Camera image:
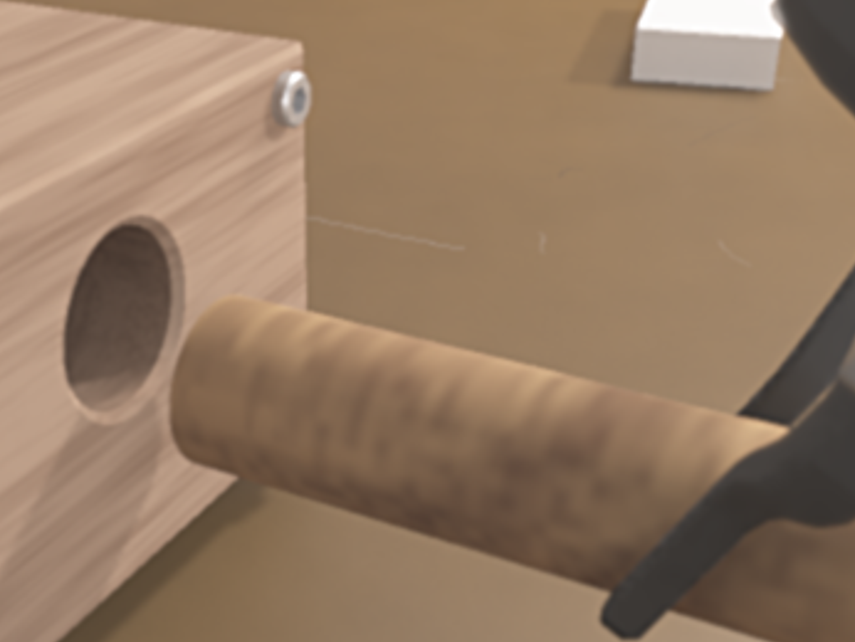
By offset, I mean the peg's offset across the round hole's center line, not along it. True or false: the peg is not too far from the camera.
False

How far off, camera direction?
8.4 mm too far from the camera.

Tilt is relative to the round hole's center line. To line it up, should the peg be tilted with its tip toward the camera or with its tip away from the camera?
Tilt it 2.0° with its tip toward the camera.

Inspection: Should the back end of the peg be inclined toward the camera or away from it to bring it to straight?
The back end should be inclined 2.0° away from the camera.

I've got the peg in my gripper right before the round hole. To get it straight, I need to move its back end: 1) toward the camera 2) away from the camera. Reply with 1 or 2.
2

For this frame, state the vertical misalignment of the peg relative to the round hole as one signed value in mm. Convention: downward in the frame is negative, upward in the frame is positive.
-3.9 mm

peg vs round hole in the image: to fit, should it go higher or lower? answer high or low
high
